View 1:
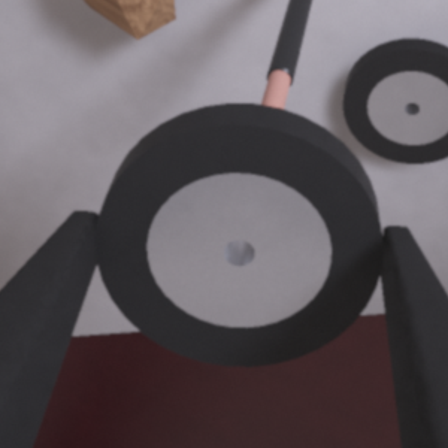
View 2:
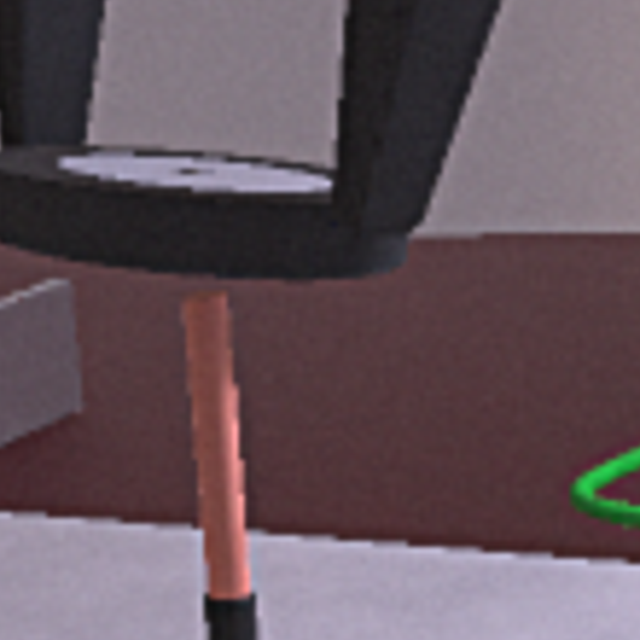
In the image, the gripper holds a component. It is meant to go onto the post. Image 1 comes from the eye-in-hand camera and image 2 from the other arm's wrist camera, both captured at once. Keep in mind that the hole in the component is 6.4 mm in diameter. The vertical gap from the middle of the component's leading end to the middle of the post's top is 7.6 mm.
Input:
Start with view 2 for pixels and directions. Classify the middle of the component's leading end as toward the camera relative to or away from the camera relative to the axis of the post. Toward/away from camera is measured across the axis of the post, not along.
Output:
Toward
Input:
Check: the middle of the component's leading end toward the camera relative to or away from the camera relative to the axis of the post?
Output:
Toward
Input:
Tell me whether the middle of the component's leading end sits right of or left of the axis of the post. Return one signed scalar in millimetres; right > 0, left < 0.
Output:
-2
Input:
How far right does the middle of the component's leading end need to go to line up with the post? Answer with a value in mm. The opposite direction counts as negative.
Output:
2
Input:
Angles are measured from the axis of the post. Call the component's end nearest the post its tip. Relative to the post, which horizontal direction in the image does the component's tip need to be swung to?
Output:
Right
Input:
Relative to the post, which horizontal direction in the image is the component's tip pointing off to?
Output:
Left
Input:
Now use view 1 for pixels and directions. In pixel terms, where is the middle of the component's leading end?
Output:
(243, 223)
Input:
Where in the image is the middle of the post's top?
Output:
(249, 189)
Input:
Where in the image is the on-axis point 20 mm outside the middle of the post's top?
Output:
(231, 258)
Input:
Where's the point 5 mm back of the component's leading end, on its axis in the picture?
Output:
(241, 237)
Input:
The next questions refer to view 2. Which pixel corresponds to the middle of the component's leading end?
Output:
(187, 243)
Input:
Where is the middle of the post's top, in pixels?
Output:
(204, 294)
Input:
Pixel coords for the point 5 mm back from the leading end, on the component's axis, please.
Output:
(190, 207)
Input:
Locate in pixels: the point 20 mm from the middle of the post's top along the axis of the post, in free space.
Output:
(192, 151)
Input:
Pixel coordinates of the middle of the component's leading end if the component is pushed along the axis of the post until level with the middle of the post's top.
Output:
(191, 298)
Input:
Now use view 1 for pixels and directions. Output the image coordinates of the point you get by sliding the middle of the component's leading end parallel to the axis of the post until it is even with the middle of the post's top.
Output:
(249, 198)
